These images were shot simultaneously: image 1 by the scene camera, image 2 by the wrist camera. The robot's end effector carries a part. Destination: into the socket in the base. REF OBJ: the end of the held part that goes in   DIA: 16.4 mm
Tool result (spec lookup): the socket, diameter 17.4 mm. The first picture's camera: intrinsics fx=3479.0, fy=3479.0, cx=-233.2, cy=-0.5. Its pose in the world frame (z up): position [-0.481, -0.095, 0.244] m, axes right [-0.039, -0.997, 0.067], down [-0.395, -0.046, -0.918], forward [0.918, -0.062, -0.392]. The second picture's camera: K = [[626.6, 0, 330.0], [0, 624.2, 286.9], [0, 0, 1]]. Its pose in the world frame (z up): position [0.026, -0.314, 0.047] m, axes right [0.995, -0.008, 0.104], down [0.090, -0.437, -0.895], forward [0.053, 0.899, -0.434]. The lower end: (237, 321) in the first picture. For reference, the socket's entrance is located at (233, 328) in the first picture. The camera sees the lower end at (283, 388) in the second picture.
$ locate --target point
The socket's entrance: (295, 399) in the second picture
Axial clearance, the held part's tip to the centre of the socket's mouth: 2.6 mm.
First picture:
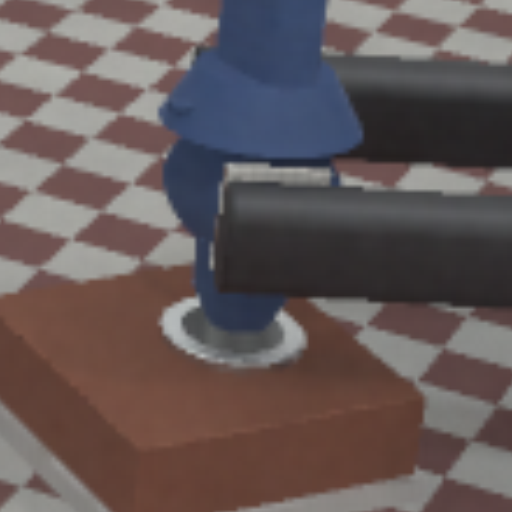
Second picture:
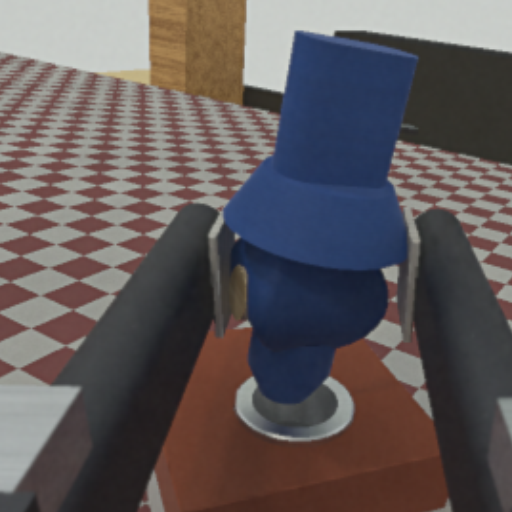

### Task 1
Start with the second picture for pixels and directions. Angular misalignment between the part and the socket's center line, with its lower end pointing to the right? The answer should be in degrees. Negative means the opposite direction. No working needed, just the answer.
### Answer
-5.9
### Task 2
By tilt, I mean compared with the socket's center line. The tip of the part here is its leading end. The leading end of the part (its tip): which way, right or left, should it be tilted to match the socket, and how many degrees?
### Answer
Right, 5.9°
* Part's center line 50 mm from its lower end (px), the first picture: (270, 35)
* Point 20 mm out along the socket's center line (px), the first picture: (247, 221)
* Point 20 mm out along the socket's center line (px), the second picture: (303, 312)
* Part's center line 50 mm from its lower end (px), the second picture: (336, 142)
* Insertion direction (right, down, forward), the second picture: [-0.10, 0.89, 0.43]
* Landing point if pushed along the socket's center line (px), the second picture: (282, 399)
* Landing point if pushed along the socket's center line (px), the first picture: (236, 335)
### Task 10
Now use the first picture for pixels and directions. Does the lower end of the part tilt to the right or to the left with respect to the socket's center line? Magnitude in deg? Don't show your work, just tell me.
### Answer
Right, 1.2°
